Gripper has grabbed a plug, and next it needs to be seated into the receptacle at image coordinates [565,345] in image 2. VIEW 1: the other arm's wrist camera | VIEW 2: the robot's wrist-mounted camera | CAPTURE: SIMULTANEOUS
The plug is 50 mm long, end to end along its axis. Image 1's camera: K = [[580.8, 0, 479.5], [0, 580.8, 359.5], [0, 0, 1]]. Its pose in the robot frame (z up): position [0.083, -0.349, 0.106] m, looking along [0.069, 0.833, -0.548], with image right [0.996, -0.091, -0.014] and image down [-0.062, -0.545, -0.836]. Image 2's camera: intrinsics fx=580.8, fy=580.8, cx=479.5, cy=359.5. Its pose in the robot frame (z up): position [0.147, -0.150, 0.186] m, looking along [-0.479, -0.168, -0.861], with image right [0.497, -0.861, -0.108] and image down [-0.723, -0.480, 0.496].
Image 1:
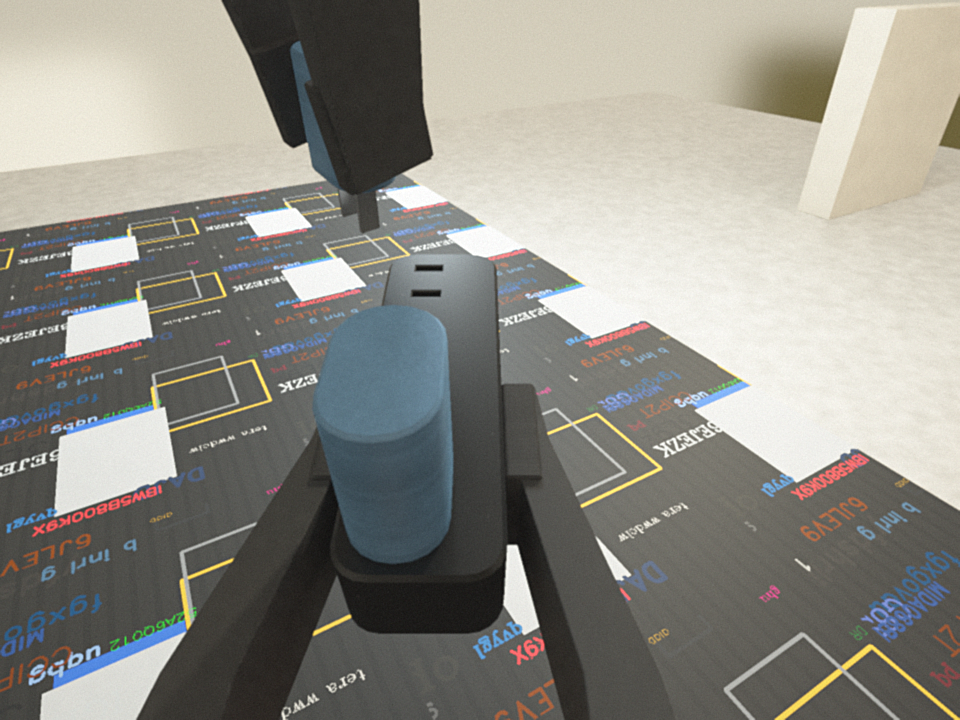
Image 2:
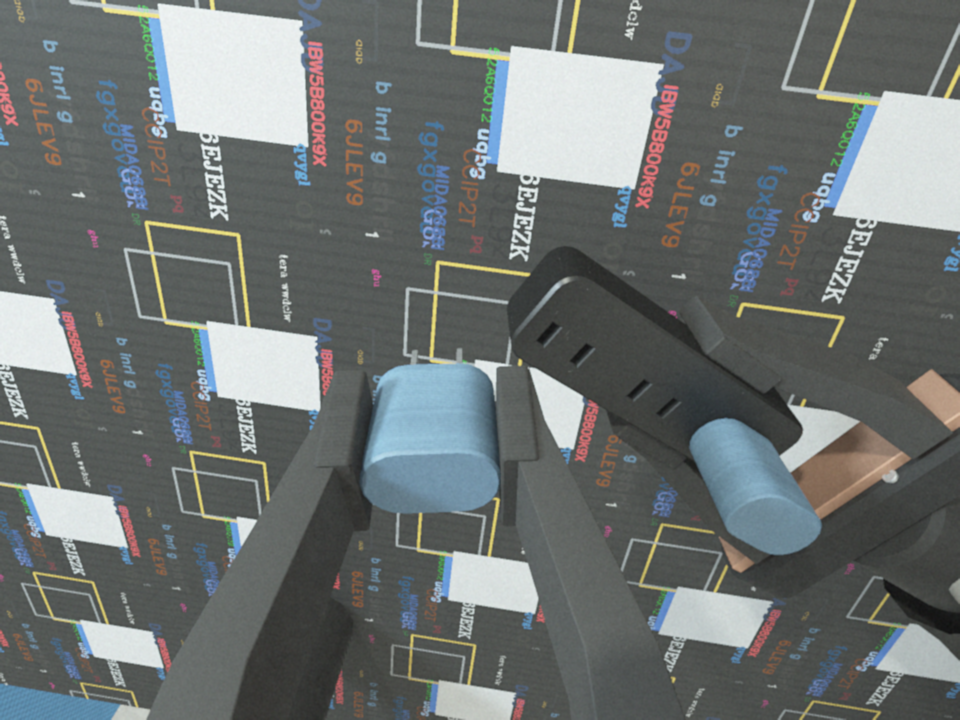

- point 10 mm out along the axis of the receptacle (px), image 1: (425, 249)
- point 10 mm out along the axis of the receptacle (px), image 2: (570, 364)
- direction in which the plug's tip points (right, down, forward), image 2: [-0.03, -0.55, 0.83]
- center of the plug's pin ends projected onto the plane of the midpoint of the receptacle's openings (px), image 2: (438, 353)
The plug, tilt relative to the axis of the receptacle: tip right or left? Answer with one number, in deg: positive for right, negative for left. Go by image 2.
0
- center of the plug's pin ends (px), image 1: (360, 222)
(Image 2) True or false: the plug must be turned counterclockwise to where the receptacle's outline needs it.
False
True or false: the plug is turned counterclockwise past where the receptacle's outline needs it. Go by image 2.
True
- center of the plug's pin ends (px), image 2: (437, 357)
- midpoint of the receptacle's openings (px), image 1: (427, 280)
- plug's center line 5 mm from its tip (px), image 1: (358, 207)
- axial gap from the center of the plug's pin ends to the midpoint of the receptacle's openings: 2.5 mm
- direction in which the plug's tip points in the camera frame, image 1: [-0.01, 0.74, 0.67]
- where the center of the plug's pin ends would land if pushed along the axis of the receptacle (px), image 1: (361, 229)
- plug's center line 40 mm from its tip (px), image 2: (432, 452)
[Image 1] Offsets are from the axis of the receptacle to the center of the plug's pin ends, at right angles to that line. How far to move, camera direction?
32.6 mm toward the camera.
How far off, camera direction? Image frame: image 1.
32.6 mm too far from the camera.
